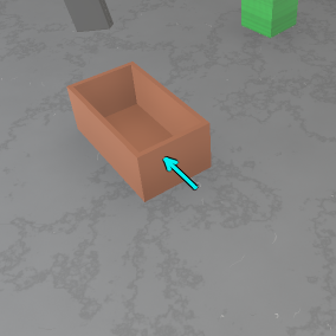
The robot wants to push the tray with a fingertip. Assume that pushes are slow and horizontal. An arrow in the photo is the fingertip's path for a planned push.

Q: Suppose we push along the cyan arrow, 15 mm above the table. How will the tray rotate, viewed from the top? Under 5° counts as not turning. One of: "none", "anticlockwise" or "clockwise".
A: none
